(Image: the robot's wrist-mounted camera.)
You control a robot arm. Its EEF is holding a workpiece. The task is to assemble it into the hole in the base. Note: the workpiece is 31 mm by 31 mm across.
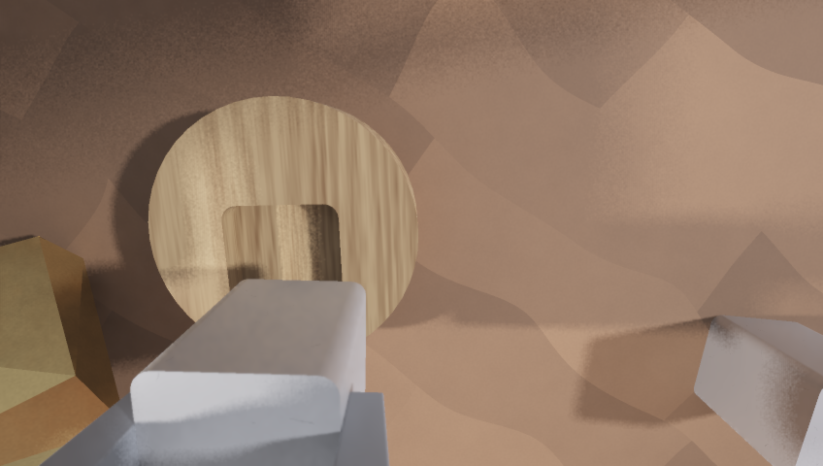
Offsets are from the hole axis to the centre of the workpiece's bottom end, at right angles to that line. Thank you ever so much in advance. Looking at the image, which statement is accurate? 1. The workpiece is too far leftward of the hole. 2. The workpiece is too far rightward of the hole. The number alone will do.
2
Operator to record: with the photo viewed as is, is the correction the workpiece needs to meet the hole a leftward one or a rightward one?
Leftward
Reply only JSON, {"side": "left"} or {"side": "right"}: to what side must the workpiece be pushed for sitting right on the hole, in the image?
{"side": "left"}
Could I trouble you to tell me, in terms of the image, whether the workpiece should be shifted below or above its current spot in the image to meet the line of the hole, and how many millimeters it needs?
Above, 14 mm
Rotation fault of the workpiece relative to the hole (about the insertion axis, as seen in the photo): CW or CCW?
CW
